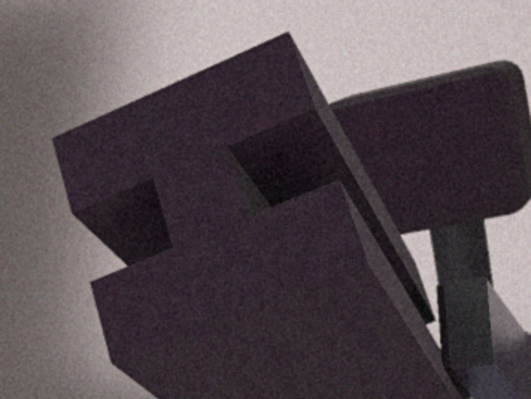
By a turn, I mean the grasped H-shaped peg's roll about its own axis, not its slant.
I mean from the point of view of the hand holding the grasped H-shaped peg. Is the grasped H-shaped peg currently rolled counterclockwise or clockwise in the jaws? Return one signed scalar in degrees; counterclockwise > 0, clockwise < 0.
-14

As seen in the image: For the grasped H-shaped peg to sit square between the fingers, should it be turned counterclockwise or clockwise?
clockwise

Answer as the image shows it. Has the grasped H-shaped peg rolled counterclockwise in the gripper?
yes

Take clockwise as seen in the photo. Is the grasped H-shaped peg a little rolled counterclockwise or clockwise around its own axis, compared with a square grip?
counterclockwise
